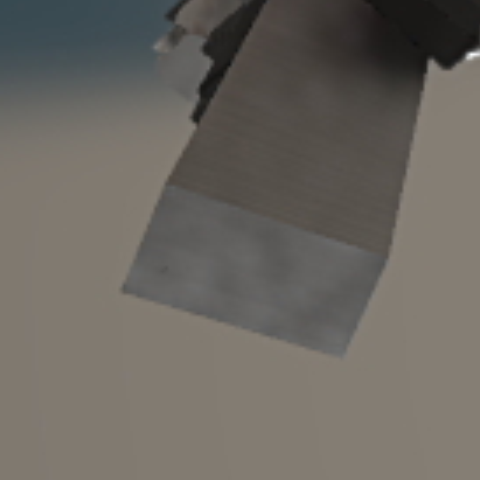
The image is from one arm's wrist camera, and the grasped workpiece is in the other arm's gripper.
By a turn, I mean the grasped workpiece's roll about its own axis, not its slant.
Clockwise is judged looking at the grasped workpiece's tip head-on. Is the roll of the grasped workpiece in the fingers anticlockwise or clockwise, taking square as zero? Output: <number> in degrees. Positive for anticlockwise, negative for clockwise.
+22.2
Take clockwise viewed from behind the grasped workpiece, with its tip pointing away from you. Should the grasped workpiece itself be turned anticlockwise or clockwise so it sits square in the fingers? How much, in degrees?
22.2 degrees anticlockwise
